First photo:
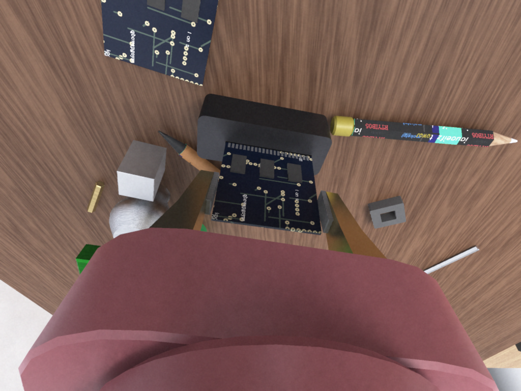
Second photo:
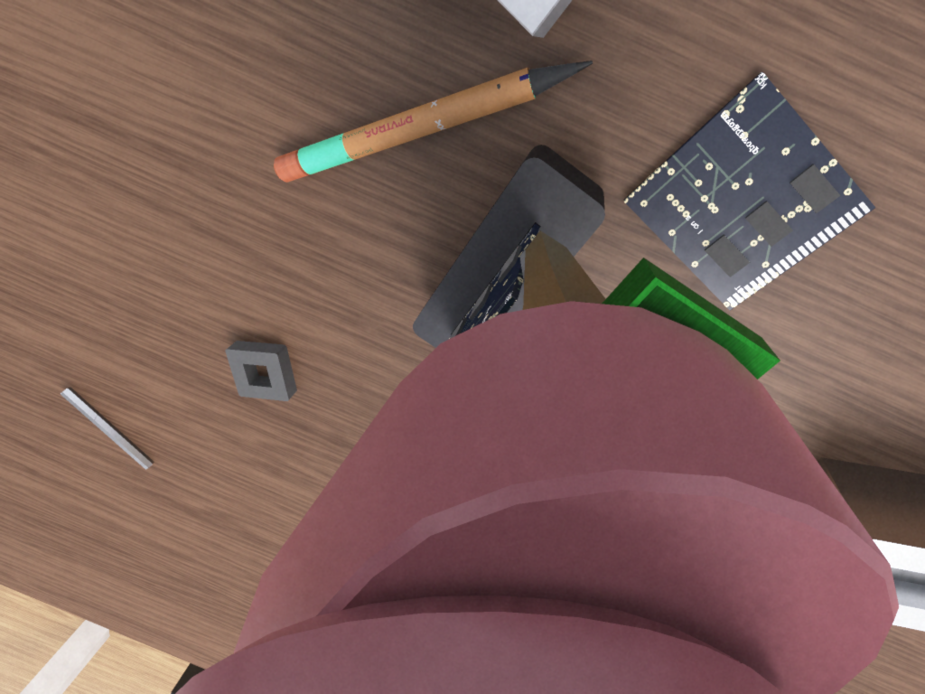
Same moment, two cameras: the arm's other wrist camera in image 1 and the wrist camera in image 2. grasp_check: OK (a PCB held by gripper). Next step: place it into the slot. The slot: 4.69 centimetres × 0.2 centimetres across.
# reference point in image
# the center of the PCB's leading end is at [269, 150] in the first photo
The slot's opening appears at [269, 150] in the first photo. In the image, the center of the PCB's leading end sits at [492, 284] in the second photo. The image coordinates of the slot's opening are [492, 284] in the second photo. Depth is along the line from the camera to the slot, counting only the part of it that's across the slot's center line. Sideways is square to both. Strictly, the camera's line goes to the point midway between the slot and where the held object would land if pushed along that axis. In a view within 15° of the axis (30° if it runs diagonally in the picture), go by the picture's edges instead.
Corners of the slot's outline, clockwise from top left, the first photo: [225, 141], [312, 155], [310, 158], [225, 144]
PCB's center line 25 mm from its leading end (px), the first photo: [268, 183]
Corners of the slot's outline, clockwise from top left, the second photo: [535, 222], [541, 226], [455, 337], [450, 334]
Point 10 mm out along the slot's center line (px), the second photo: [486, 297]
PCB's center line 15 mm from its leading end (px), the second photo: [483, 305]
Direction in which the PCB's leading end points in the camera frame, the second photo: [0.19, -0.49, 0.85]
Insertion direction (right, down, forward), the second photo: [0.19, -0.50, 0.85]
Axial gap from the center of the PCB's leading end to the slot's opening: 0 mm
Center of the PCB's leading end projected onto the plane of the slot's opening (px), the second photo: [492, 284]
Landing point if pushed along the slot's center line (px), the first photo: [269, 150]
